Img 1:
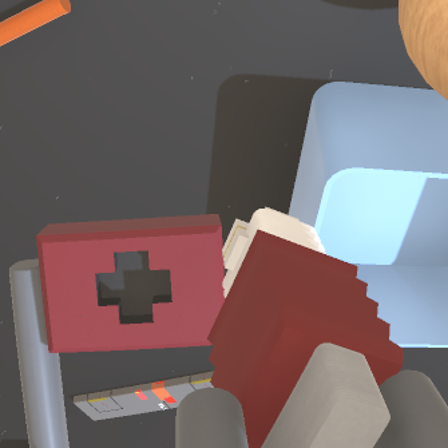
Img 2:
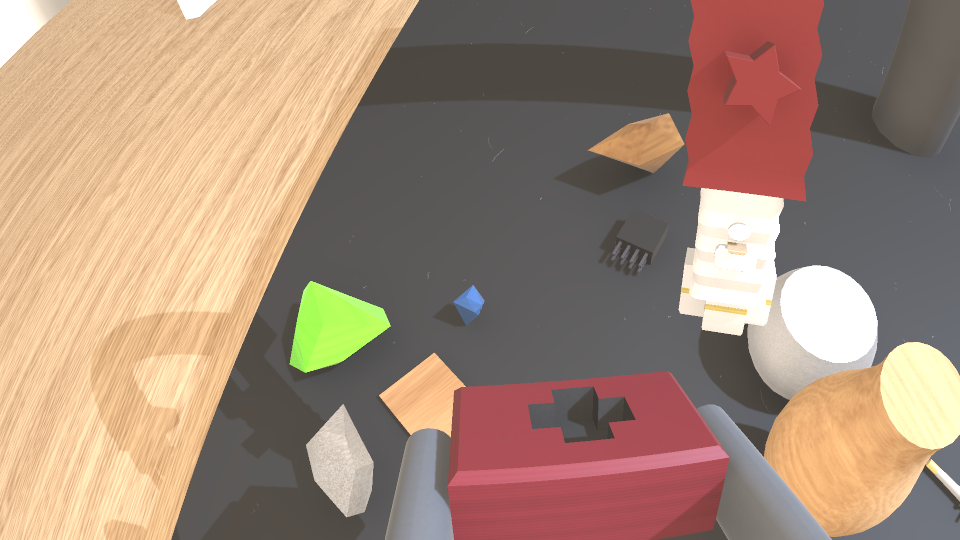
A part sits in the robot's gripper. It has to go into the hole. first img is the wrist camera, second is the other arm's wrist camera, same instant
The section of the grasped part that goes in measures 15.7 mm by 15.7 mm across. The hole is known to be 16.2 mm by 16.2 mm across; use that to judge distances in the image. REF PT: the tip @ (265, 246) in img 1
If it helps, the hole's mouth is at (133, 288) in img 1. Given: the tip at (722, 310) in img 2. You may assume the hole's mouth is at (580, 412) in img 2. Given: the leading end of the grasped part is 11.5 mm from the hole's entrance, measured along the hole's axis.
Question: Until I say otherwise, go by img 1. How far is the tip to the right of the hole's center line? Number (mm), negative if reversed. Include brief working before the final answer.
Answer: Tip at (265, 246), hole at (133, 288)
Gap along the axis ≈ 11.5 mm
Pushed straight in, it lands at (259, 235)
Its miss has a component of 125.9 px to the right
Scale that way ≈ 4.69 px/mm
Offset = 125.9 / 4.69 = 26.8 mm
So: 26.8
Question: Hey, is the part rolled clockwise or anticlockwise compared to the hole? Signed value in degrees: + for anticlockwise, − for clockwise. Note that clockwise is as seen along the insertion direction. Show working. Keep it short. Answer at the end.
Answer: Across its tip, its midline runs from (230, 233) to (299, 259)
Matched to the hole, that would run from (227, 249) to (302, 244)
So it's rolled about 25° clockwise
So: -25
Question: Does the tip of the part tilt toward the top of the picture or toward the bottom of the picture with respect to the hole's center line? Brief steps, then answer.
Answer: Tip at (265, 246)
50 mm back along its center line: (305, 385)
If it were straight, that would be at (306, 324)
The difference has a component of 63.0 px toward the bottom of the picture
At about 7.05 px/mm, that's 63.0 / 7.05 = 8.9 mm
Its back end leans asin(8.9 / 50) = 10° that way, so its tip points toward the top of the picture
So: Up
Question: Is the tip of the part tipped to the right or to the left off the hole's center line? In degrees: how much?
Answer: 0°
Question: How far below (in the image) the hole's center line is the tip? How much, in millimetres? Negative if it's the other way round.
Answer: -11.5
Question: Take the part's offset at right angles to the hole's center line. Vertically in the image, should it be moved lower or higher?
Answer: Lower
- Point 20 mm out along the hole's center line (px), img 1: (126, 315)
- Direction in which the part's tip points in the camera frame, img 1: [0.00, -0.30, 0.95]
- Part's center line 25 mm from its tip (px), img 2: (742, 172)
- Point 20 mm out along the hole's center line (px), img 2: (582, 293)
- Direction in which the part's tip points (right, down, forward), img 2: [0.06, 0.89, 0.45]
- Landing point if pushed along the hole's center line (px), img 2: (716, 368)
